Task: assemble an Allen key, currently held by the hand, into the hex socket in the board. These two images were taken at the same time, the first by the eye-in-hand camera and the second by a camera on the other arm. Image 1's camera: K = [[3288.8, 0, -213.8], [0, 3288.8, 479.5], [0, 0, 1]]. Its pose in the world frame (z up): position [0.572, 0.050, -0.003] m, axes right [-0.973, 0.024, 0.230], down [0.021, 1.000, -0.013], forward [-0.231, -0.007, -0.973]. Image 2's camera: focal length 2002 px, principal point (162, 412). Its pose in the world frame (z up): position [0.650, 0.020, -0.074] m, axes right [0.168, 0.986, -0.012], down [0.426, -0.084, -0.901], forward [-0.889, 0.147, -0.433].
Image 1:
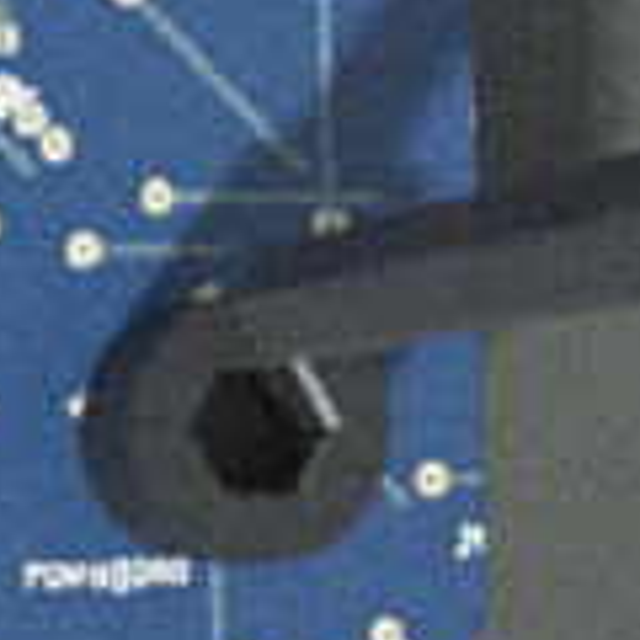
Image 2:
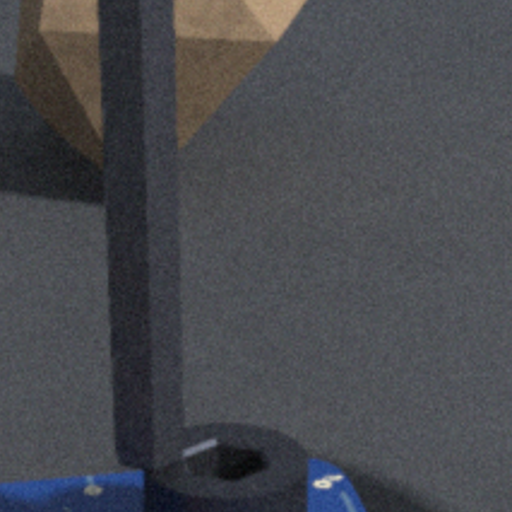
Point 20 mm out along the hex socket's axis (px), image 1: (451, 412)
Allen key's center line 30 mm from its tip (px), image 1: (596, 238)
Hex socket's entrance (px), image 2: (225, 459)
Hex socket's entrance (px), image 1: (264, 426)
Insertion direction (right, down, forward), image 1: [-0.23, 0.01, 0.97]
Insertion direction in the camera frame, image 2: [0.01, 0.90, 0.43]
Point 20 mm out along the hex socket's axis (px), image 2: (225, 210)
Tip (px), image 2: (149, 456)

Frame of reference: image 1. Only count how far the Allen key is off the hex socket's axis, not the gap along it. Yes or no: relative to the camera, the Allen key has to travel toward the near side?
Yes

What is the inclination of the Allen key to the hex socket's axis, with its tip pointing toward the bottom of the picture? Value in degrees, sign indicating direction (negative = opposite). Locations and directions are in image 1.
1

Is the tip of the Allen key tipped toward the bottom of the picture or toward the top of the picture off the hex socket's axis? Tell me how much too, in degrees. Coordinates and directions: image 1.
Down, 1°
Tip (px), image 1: (288, 302)

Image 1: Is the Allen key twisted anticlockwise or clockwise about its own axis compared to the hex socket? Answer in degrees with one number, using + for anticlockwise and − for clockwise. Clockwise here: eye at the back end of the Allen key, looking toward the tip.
-2
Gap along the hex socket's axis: 0.2 mm
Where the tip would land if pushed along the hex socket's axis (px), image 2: (149, 458)
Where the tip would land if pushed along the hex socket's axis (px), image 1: (286, 302)
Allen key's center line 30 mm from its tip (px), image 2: (137, 72)

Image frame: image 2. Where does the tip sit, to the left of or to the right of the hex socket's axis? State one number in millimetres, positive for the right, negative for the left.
-5.8

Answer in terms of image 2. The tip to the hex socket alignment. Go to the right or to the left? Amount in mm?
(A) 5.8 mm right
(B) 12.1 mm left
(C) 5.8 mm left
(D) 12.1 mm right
A
